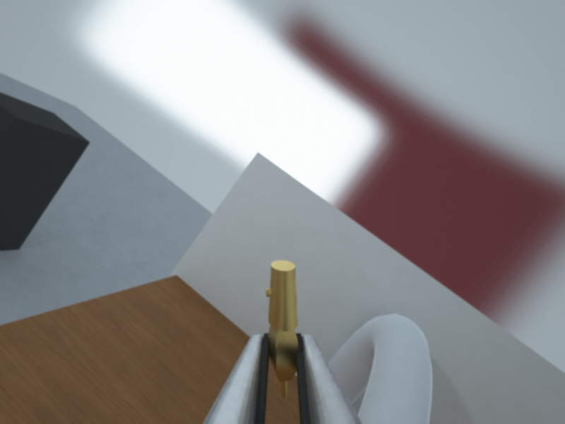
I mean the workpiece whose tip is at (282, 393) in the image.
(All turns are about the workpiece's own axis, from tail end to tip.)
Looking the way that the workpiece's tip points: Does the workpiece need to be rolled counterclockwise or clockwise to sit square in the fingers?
Clockwise
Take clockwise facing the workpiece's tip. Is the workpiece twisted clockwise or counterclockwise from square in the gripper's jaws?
Clockwise
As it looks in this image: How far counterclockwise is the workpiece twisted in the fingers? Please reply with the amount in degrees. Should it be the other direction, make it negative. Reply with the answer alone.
15
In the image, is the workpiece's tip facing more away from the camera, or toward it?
Away
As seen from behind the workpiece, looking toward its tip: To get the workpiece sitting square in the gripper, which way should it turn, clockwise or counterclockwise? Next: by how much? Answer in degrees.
15 degrees clockwise
